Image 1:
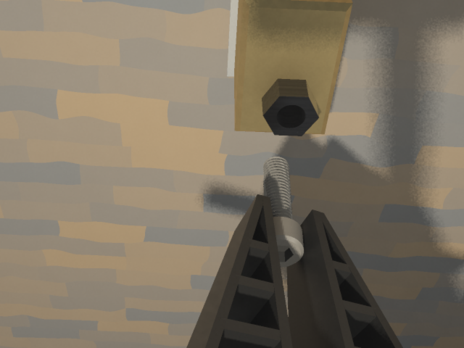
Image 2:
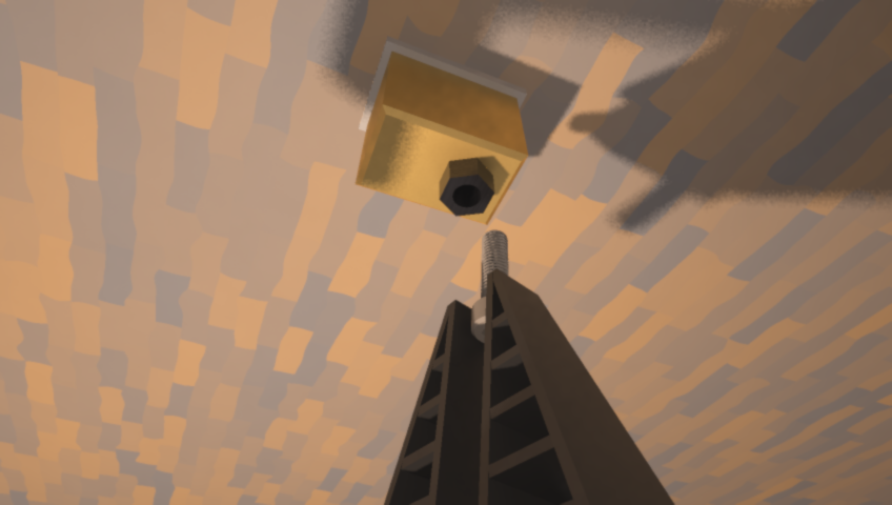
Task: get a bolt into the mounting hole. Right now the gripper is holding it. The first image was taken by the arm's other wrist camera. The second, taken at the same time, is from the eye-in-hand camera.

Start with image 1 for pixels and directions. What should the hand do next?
Swing the bolt's rear end 3° away from the viewer, pivoting on its tip. Move the bolt 6 mm to the right and 10 mm toward the viewer. Then push it straight in.

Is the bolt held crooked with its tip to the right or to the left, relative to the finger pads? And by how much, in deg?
right, 3°
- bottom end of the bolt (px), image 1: x=276, y=165
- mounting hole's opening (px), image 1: x=291, y=116
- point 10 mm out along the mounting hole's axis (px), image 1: x=293, y=137
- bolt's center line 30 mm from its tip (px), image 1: x=279, y=238
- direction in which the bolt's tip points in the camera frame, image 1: [0.04, -0.65, 0.76]
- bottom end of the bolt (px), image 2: x=494, y=238
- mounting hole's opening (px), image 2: x=466, y=196
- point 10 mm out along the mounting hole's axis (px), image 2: x=467, y=216
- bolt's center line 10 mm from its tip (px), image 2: x=494, y=262
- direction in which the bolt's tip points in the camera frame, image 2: [0.06, -0.70, 0.71]
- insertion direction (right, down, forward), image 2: [0.00, -0.69, 0.73]
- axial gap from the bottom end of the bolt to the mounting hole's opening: 11 mm
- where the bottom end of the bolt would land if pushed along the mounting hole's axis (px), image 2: x=492, y=215
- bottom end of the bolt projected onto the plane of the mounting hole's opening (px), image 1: x=274, y=142

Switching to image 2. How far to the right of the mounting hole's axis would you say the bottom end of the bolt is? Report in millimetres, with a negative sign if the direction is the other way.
8
